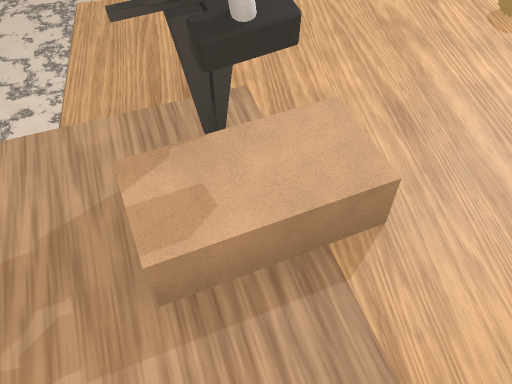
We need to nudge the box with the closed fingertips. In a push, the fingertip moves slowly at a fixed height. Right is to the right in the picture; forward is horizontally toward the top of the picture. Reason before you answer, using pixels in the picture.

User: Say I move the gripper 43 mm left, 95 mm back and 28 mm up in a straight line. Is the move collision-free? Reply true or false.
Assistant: Path of the gripper's tip: (214, 133) to (139, 203)
Height above the table: 4 mm to 33 mm
After 58 mm, a finger hits the box at (176, 143).
Answer: false
